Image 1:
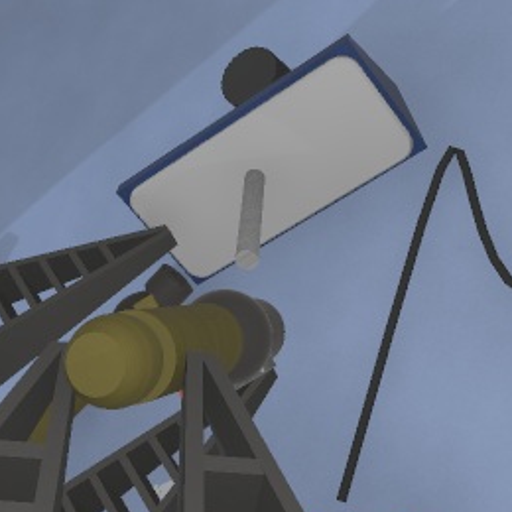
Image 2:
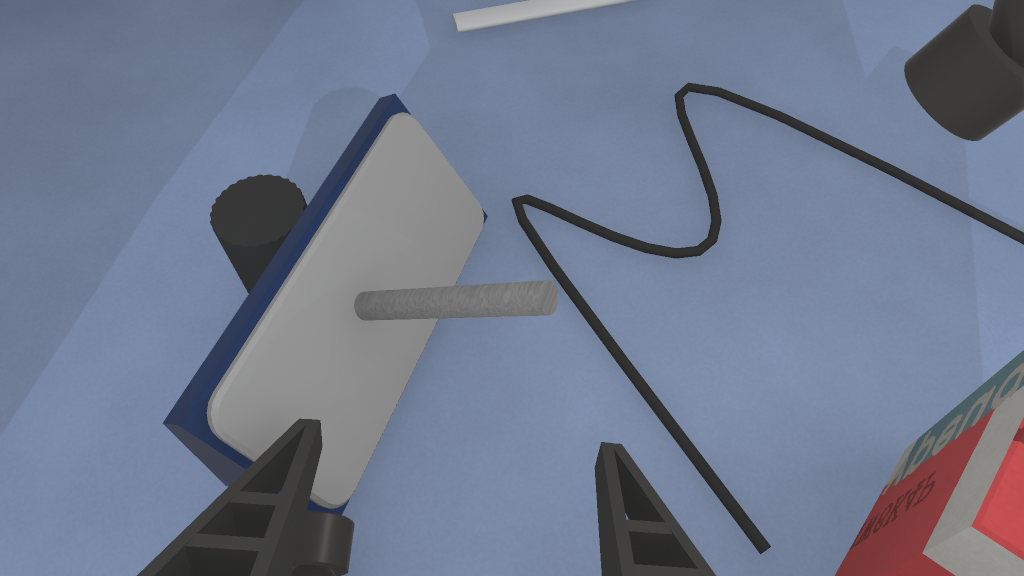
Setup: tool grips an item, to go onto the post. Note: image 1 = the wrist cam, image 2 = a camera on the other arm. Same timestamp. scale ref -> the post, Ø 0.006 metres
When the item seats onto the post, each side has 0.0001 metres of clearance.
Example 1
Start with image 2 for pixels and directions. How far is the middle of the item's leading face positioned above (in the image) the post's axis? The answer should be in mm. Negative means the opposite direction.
22
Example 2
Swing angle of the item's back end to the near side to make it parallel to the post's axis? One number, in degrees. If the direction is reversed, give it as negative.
-20
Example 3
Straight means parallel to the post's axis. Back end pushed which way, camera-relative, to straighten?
Away from the camera.
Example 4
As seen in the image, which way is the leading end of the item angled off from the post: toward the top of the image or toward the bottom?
bottom
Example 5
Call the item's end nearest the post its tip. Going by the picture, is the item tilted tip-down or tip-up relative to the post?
tip-down
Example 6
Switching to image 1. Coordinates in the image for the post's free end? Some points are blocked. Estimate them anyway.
(246, 260)
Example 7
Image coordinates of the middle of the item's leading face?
(252, 331)
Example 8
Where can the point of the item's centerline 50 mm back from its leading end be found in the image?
(163, 350)
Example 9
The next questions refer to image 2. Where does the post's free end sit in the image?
(548, 297)
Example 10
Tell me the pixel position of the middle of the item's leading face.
(942, 100)
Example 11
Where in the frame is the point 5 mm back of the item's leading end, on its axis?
(980, 70)
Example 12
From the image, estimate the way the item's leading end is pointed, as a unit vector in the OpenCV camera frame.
[-0.43, 0.48, 0.76]
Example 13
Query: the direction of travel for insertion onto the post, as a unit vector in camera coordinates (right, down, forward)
[-0.80, 0.05, 0.60]
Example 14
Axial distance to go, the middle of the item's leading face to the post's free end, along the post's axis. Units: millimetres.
59 mm
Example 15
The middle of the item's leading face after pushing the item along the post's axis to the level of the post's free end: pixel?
(538, 169)
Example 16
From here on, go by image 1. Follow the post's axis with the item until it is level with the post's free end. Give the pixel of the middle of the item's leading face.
(263, 187)
